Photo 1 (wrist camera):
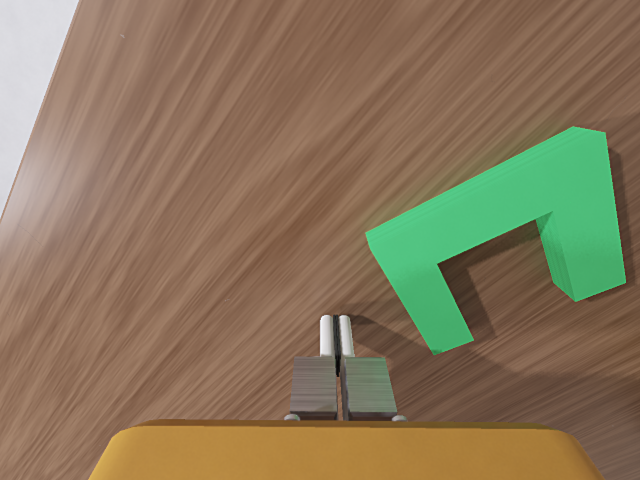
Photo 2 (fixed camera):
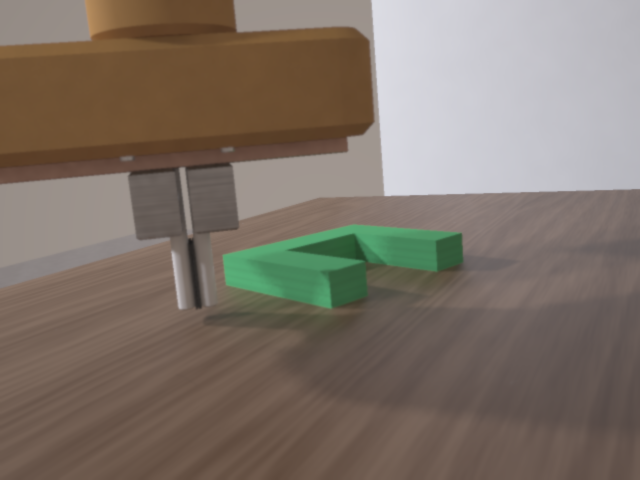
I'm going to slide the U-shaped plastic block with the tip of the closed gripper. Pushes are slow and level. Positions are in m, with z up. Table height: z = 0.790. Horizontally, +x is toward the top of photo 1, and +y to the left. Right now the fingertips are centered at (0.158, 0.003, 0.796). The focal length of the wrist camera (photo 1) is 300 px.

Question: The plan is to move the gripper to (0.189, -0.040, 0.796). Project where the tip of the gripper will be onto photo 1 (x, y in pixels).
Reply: (429, 275)

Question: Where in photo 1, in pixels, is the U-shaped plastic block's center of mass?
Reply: (489, 246)

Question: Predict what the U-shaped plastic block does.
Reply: It slides along with almost no turn.

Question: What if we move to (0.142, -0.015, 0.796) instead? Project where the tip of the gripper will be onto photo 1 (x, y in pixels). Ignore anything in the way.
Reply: (367, 345)
